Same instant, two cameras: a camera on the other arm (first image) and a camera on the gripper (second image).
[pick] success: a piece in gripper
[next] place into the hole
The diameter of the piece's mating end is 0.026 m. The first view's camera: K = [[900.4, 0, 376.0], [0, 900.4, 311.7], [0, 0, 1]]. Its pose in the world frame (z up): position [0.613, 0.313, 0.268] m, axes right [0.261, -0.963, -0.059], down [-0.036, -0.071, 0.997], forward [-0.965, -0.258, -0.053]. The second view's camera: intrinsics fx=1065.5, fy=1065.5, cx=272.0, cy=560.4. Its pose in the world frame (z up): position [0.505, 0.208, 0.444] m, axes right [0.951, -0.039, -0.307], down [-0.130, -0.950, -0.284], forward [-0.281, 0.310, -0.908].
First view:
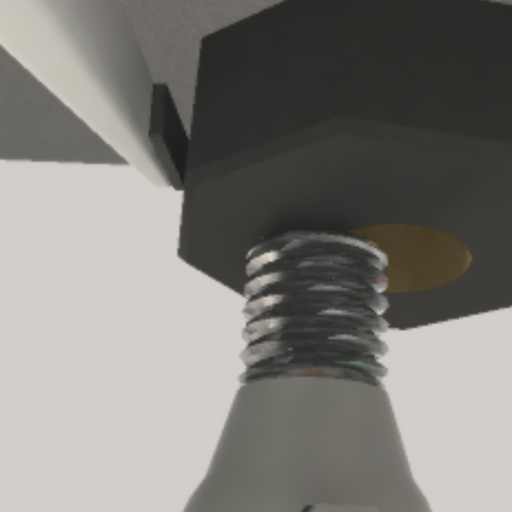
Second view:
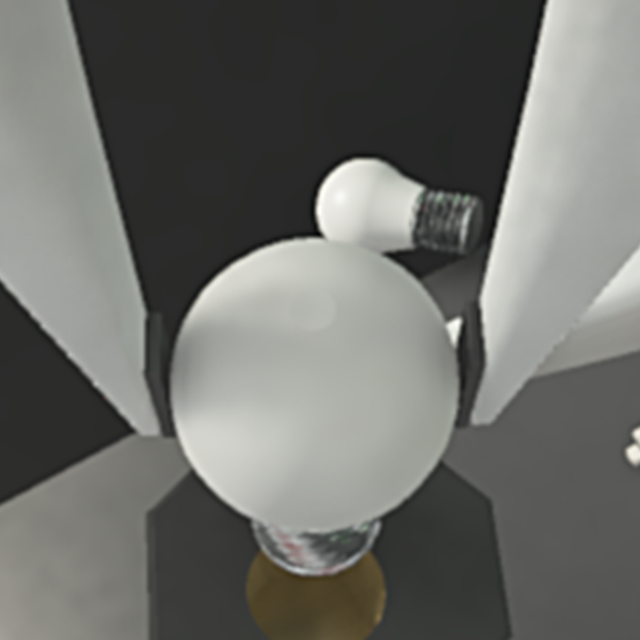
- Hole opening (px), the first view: (396, 260)
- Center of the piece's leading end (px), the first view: (317, 254)
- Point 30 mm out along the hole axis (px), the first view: (395, 416)
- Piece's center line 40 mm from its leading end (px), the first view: (310, 478)
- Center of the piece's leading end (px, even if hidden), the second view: (315, 517)
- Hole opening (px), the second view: (316, 589)
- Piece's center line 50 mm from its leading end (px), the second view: (314, 400)
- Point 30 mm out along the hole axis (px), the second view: (331, 530)
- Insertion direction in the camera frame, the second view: [-0.05, 0.36, 0.93]
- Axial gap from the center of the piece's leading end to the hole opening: 1.3 mm
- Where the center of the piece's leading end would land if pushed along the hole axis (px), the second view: (314, 520)
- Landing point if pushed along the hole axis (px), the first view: (317, 248)
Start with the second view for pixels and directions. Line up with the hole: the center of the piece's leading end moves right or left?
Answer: Right
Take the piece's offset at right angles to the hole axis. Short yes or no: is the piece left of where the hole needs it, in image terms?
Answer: Yes
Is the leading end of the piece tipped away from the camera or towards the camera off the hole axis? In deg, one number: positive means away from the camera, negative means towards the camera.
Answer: 3
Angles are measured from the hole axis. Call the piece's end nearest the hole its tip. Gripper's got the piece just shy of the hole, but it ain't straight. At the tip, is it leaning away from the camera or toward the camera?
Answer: Away
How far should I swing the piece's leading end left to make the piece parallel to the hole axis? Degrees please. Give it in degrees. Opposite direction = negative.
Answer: 5
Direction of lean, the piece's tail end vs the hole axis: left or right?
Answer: Left
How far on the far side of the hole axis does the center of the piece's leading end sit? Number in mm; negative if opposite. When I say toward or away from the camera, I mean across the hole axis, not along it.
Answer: 14.6
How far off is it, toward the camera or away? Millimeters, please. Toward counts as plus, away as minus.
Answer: -14.6 mm
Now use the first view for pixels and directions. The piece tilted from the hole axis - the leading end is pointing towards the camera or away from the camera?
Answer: Towards
